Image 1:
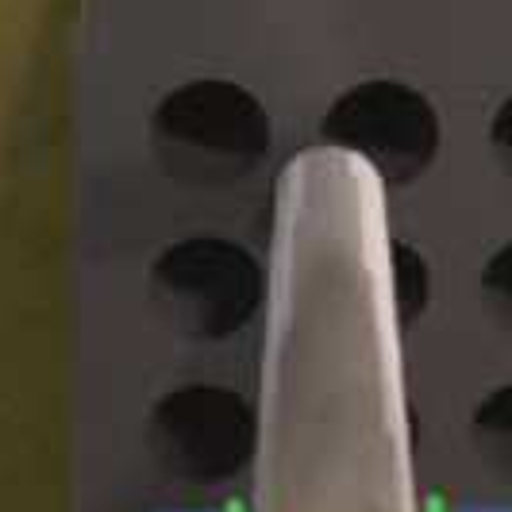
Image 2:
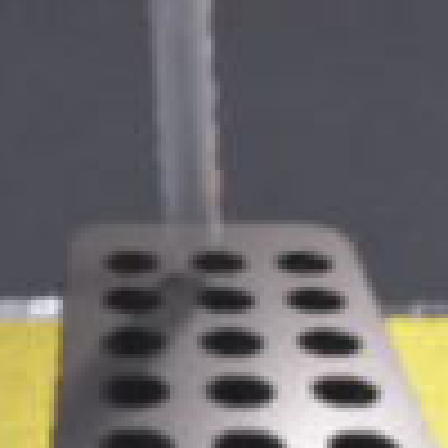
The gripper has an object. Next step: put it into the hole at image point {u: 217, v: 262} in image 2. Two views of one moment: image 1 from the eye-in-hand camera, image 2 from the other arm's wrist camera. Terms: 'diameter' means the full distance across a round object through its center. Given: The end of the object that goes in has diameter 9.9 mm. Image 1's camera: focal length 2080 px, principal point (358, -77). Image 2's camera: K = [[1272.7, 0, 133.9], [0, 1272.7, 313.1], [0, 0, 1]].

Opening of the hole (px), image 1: (380, 135)
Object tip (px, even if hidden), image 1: (329, 195)
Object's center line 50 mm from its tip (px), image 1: (332, 412)
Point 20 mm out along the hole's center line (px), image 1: (403, 232)
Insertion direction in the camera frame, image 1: [-0.09, -0.32, 0.94]
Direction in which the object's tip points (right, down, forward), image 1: [-0.02, -0.17, 0.99]
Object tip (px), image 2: (192, 246)
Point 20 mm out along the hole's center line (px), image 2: (222, 161)
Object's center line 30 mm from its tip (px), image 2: (183, 81)
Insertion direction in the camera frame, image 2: [-0.01, 0.90, 0.44]
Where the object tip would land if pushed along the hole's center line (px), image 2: (192, 271)
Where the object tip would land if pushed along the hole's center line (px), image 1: (325, 172)
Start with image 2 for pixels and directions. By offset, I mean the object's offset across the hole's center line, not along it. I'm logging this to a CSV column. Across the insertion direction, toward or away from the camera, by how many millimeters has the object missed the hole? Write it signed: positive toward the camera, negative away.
4.2
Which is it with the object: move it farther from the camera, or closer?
Move it farther from the camera, 4.2 mm.
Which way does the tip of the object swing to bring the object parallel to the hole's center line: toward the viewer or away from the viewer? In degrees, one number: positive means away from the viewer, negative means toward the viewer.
8
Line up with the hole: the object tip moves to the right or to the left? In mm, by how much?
Right, 4.7 mm
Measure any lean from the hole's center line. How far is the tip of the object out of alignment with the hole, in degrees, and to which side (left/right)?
5 degrees, right
